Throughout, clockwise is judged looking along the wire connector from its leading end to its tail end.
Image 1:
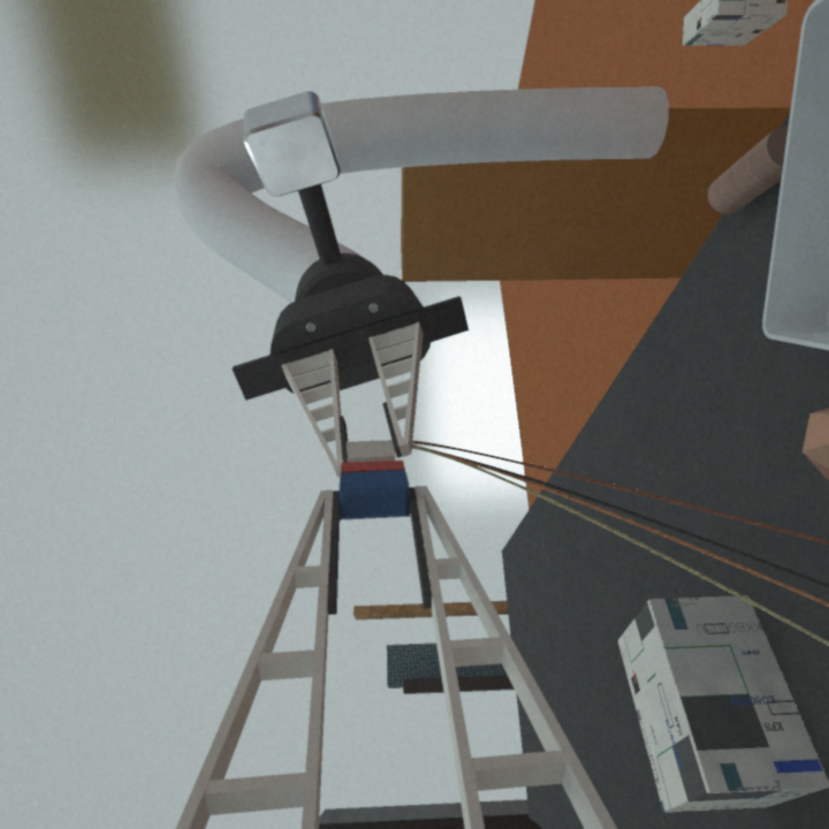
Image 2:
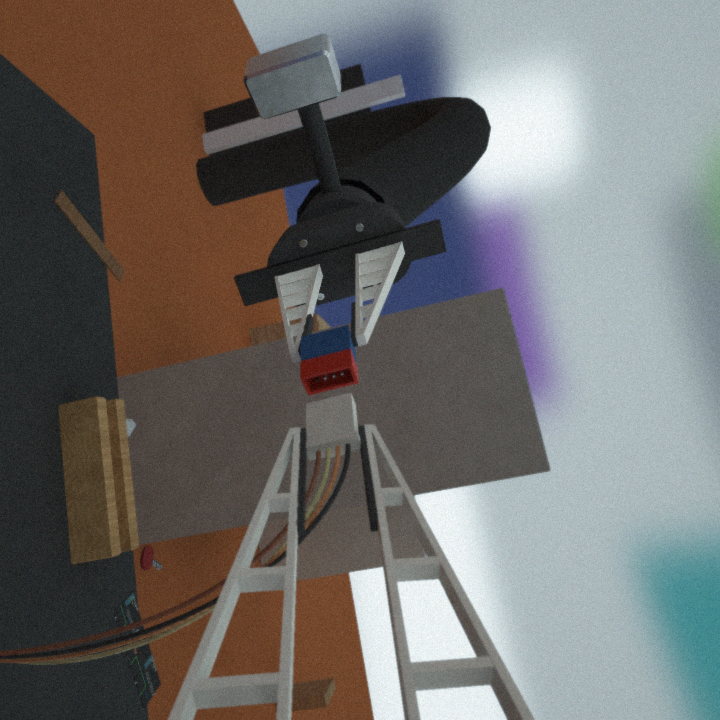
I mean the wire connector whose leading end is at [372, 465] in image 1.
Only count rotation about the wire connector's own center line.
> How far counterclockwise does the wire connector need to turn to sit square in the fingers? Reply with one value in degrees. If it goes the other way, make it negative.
16
